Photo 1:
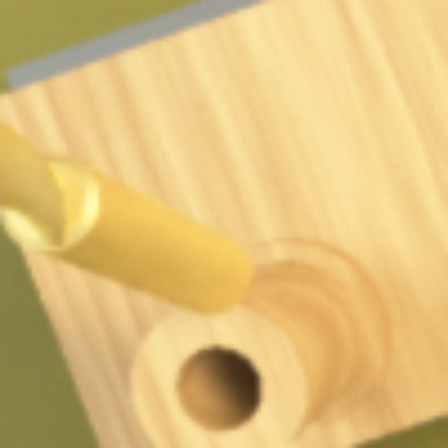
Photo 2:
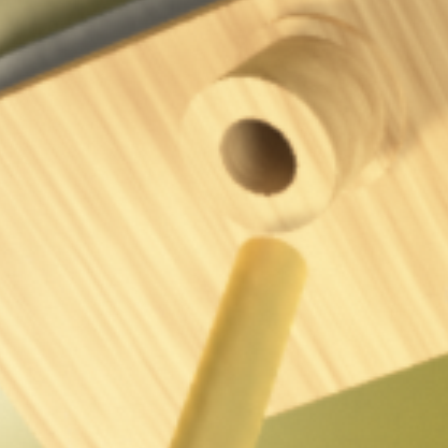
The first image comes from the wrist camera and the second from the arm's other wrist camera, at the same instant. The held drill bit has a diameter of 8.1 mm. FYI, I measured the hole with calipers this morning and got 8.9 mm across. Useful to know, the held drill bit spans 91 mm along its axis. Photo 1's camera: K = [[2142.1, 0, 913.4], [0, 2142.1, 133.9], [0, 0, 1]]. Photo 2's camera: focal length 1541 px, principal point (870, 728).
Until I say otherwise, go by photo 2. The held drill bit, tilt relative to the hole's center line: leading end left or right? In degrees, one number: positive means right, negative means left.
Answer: -1
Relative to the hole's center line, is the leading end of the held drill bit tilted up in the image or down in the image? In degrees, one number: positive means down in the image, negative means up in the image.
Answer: -19
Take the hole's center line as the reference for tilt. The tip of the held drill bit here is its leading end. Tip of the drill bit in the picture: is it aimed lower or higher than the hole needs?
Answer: higher
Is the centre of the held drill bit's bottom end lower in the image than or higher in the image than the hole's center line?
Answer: lower
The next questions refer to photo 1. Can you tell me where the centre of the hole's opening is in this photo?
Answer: (219, 388)
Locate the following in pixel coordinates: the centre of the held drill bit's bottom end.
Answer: (214, 276)
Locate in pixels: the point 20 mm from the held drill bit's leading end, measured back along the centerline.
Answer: (140, 243)
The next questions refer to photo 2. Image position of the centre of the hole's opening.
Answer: (258, 157)
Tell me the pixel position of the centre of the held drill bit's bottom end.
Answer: (274, 260)
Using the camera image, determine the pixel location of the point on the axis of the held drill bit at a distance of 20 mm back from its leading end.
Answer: (237, 371)
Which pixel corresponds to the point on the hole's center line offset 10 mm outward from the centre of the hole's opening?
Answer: (230, 181)
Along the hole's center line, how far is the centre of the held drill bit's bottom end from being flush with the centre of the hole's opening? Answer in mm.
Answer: 1 mm
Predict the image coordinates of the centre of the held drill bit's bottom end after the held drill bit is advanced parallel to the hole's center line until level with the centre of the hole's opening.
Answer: (277, 256)
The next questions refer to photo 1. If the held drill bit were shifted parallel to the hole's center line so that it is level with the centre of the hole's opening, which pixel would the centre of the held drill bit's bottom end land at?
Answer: (218, 274)
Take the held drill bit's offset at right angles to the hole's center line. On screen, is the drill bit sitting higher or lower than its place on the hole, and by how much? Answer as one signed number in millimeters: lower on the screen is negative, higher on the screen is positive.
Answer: +12 mm
